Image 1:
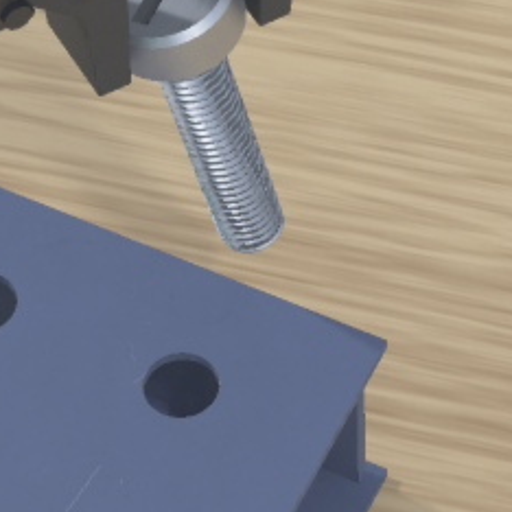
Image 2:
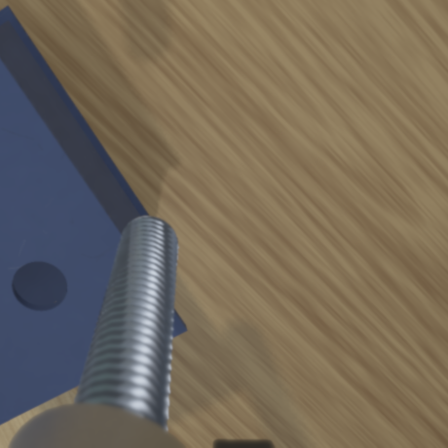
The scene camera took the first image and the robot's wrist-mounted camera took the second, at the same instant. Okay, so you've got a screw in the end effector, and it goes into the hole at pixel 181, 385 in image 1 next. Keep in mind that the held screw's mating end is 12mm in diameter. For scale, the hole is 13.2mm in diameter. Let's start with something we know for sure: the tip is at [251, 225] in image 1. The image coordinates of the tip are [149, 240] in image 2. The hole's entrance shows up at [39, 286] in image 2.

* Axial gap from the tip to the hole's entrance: 9 mm
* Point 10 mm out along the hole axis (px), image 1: [177, 352]
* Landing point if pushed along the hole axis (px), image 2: [146, 222]
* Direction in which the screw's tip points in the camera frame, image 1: [0.24, 0.57, 0.79]
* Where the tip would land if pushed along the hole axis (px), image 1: [253, 253]

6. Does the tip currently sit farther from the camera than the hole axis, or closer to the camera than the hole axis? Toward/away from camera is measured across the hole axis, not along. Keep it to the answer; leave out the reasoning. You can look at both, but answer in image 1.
Farther

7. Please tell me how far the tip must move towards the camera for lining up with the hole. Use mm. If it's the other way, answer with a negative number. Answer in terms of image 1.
26
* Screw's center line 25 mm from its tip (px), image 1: [222, 146]

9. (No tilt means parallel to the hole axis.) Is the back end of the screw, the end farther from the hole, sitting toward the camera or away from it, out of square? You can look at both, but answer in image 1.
Toward the camera

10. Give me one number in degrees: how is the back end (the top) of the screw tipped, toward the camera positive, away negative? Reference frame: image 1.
+2°

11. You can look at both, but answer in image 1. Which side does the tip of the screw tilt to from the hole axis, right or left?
Right

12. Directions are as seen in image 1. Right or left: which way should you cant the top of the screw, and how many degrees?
Right, 10 degrees
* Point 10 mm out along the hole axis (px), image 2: [34, 312]

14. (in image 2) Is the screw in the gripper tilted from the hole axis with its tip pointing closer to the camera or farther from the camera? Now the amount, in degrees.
2 degrees farther

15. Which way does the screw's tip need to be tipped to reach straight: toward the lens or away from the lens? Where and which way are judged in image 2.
Toward the lens, by 2°.
